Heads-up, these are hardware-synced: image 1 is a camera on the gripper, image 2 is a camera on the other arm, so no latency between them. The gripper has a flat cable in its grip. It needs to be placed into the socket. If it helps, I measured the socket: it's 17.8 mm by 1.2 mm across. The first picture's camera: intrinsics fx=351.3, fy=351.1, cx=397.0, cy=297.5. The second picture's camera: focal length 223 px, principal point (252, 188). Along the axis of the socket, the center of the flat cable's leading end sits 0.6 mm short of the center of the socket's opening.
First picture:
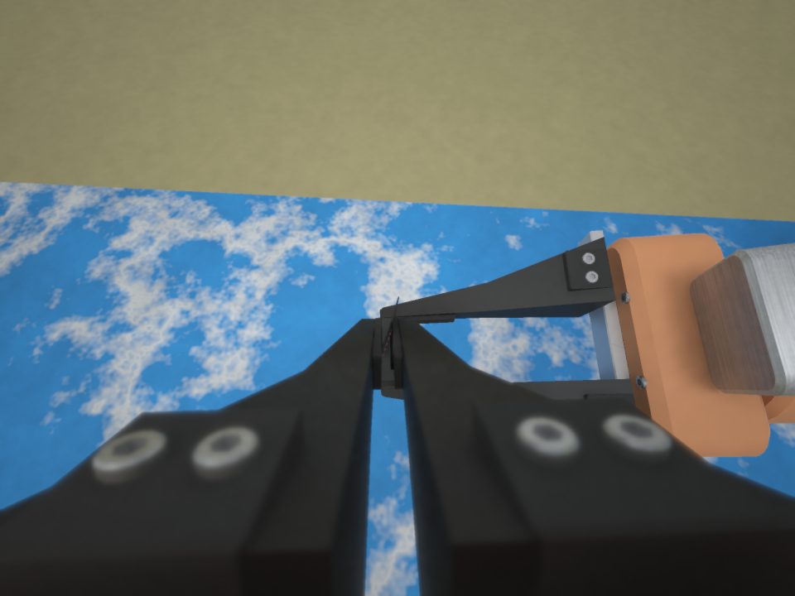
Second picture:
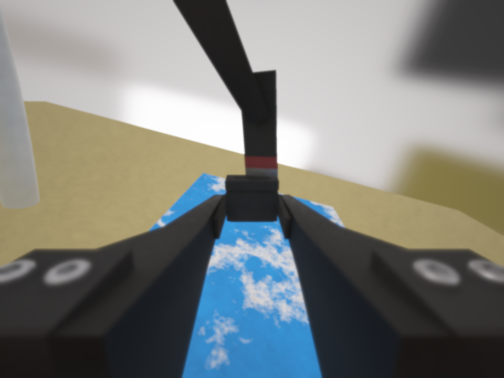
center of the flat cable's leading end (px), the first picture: (388, 336)
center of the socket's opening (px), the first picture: (391, 348)
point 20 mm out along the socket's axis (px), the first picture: (392, 342)
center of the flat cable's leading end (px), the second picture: (261, 175)
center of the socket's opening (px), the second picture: (252, 177)
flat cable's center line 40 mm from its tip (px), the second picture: (257, 90)
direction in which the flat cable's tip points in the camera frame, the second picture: [0.06, 0.92, 0.38]
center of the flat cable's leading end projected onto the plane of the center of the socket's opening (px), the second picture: (261, 176)
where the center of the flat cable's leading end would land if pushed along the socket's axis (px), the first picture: (388, 336)
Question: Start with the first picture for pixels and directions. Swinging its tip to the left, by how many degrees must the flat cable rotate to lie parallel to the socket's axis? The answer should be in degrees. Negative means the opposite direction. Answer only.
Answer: 0
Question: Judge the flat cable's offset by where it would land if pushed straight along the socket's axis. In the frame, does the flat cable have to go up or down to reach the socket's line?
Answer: It has to go down in the frame.
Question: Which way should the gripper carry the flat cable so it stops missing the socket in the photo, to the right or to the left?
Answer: It should carry it to the right.
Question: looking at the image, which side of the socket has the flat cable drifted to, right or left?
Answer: left
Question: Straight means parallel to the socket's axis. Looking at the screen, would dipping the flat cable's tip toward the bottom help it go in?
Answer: Yes
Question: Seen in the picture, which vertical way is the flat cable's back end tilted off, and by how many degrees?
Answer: Down, 3°
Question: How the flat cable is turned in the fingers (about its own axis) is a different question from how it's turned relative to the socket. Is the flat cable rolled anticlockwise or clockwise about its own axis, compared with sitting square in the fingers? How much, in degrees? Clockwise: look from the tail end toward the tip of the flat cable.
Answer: clockwise, 19°
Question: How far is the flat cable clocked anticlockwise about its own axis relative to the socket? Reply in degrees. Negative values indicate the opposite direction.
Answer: -19
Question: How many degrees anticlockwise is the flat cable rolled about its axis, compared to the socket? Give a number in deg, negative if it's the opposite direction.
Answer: -19
